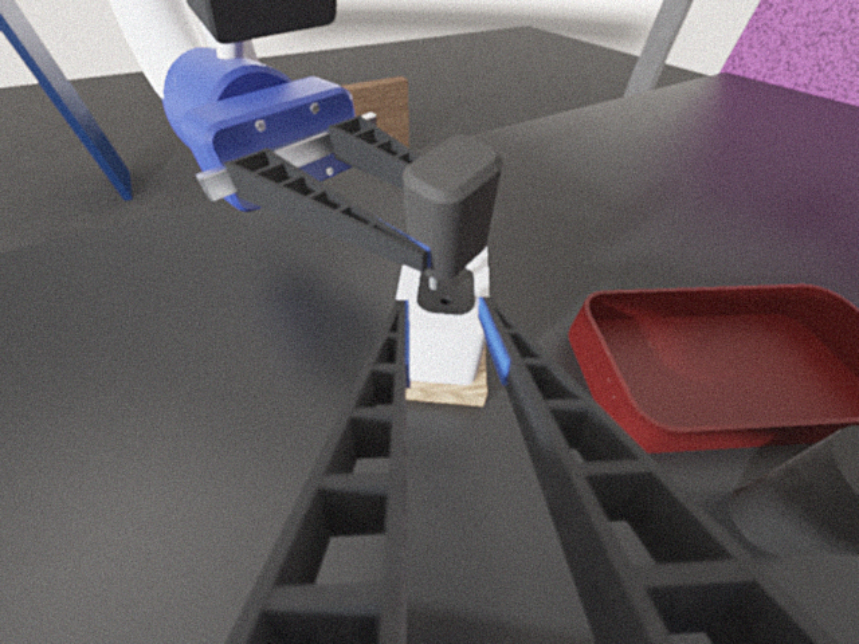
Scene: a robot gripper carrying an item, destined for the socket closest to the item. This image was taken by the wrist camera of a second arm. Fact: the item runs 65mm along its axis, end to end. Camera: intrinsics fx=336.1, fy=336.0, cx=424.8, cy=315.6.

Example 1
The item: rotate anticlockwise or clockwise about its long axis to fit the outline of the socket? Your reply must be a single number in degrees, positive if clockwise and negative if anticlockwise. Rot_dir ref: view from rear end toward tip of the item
-38.2

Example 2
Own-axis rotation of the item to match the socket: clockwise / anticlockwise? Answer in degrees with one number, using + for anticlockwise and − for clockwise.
38.2
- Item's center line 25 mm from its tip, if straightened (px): (450, 235)
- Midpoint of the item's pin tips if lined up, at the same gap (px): (447, 277)
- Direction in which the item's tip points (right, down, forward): [0.02, 0.51, 0.86]
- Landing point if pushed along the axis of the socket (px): (445, 286)
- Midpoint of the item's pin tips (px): (446, 275)

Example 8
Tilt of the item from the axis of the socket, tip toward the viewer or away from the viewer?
Away

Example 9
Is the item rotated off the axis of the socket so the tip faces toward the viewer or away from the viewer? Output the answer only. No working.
Away

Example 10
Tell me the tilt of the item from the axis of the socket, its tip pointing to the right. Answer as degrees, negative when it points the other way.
1.1
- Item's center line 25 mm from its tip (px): (448, 241)
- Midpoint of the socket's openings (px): (446, 287)
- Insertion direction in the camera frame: [-0.02, 0.65, 0.76]
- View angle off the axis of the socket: 45.3°
